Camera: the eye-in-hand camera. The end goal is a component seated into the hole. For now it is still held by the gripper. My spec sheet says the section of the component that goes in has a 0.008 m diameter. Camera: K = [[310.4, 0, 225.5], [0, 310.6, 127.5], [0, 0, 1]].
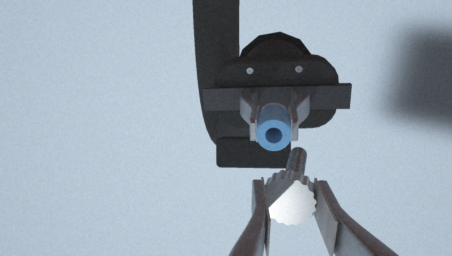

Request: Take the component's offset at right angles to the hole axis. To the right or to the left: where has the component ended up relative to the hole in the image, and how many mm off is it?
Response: To the right, 11.2 mm

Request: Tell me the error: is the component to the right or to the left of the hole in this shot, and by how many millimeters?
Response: To the right, 11.2 millimeters

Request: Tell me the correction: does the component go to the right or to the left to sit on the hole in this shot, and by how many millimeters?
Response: To the left, 11.2 millimeters

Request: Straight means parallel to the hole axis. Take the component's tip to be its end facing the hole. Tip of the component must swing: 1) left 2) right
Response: 1

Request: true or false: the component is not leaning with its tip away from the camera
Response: false

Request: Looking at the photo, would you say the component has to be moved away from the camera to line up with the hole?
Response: No
